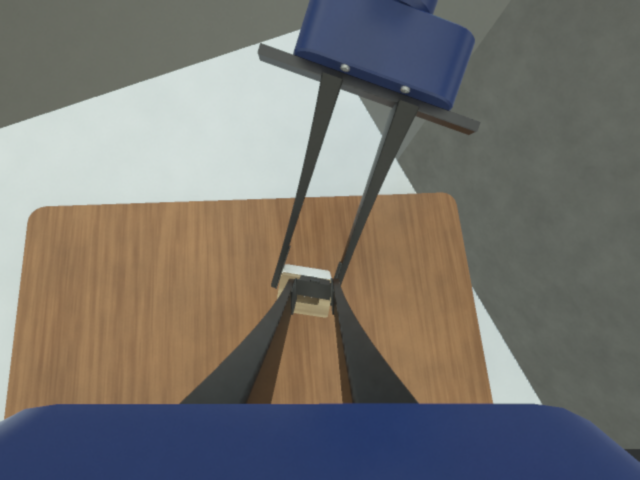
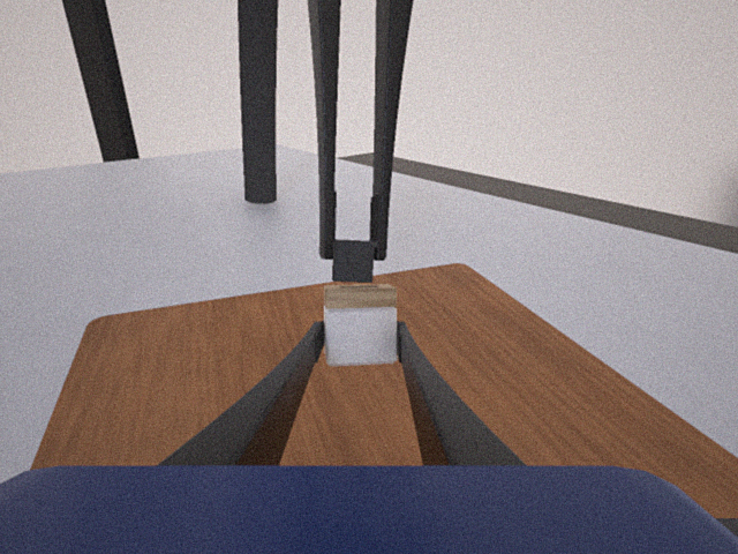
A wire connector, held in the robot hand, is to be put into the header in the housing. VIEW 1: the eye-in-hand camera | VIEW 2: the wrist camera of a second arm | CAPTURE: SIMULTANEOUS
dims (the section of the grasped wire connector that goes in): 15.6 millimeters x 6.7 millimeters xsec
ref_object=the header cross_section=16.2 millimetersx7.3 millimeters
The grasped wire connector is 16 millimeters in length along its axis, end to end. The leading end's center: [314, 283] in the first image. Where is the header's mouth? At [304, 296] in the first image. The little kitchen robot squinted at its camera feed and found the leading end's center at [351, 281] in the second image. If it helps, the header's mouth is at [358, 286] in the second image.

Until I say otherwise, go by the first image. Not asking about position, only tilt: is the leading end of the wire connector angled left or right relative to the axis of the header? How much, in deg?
2.6° right
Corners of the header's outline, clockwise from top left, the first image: [290, 287], [320, 292], [318, 305], [288, 300]
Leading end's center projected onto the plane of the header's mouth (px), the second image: [352, 289]

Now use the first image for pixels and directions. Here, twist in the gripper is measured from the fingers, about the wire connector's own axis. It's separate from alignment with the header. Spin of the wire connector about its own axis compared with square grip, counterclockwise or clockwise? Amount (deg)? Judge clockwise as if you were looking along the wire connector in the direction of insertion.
10.5° clockwise
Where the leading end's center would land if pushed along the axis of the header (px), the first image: [314, 281]
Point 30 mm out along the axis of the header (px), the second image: [358, 213]
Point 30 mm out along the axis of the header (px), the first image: [303, 315]

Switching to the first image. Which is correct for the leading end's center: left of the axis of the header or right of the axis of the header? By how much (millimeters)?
5.3 mm right

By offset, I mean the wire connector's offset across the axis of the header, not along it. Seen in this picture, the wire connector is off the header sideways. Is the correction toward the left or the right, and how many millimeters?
Toward the left, 5.3 mm
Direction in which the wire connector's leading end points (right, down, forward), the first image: [0.01, -0.07, 1.00]

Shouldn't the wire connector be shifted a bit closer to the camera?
No

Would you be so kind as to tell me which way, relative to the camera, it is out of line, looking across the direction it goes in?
Toward the camera
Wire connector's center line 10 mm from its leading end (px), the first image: [313, 287]

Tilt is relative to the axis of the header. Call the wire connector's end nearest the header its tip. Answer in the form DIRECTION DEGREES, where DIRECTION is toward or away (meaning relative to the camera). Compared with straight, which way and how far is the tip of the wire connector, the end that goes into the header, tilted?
away 3.4
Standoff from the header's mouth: 3.1 mm
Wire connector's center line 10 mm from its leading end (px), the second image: [353, 255]
